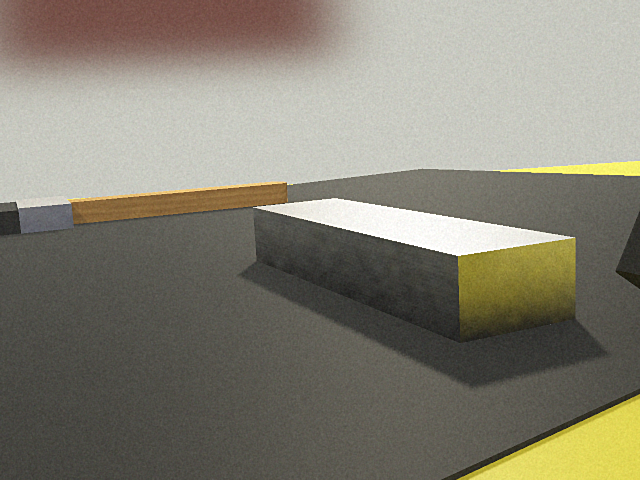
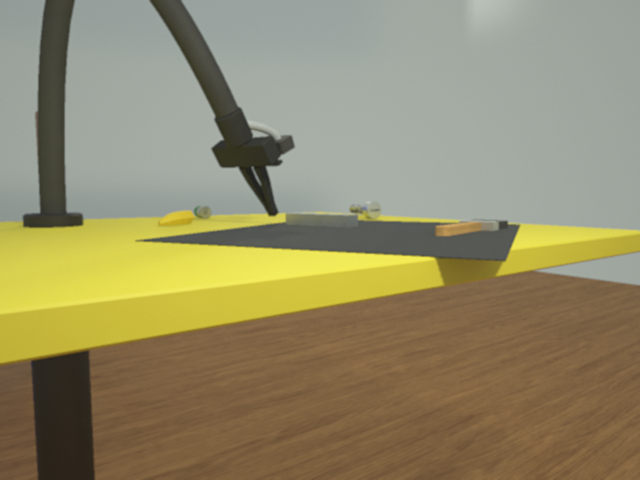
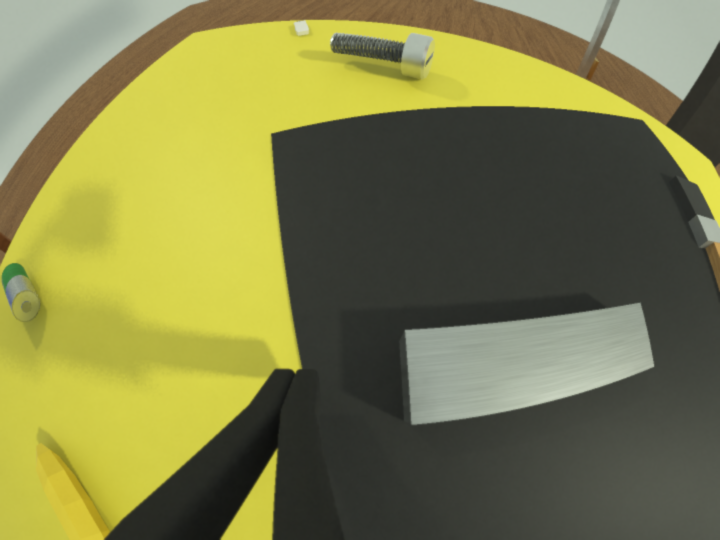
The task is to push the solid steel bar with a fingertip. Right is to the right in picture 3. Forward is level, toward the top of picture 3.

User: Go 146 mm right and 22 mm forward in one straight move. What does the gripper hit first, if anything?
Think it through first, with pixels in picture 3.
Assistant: Path of the gripper's tip: (296, 385) to (615, 312)
Height above the table: 16 mm to 16 mm
After 31 mm, a finger hits the solid steel bar at (410, 395).
Answer: The solid steel bar
